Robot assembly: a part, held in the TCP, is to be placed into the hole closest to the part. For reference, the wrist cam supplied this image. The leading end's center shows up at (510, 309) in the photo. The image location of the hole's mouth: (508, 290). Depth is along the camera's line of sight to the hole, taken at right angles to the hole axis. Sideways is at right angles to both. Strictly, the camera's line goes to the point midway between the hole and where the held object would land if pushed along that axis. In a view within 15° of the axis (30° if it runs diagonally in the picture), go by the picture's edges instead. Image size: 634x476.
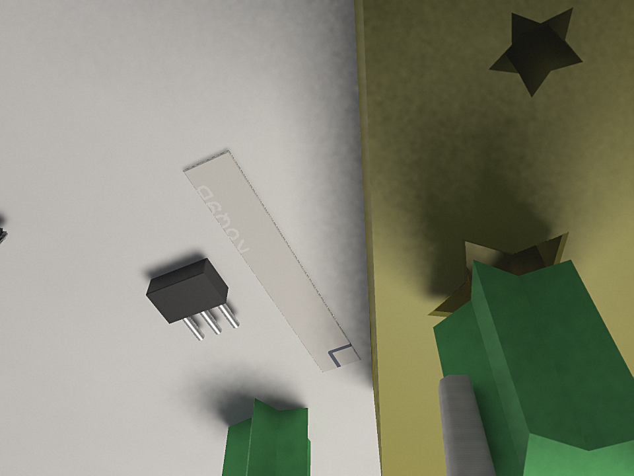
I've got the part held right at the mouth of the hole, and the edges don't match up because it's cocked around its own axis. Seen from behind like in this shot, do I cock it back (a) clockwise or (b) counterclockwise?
b

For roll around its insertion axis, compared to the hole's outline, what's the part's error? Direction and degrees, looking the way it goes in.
Clockwise 5°
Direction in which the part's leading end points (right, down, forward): [0.00, -0.58, 0.81]
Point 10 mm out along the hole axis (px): (517, 315)
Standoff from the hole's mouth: 8 mm
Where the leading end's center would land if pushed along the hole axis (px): (503, 291)
